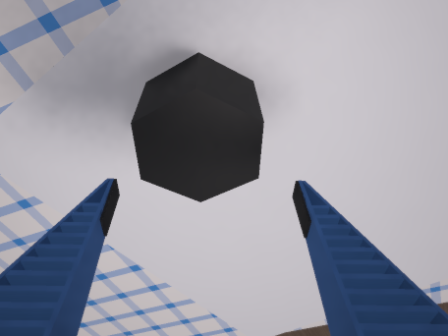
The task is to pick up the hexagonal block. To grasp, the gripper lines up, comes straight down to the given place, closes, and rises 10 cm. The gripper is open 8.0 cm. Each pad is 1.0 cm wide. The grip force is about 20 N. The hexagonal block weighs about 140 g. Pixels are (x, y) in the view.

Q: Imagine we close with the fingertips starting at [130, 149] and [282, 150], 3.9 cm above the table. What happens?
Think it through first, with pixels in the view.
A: Way in: clear.
The fingers overlap it by 0.4 cm from their tips.
Width at the pads: 6.4 cm
Once gripped, the pads press on it head-on.
Weight: about 140 g
Center of mass: [199, 127], 0.2 cm horizontally from the middle of where it's gripped
The pads can hold that.
Answer: It's held firmly, and lifts cleanly.
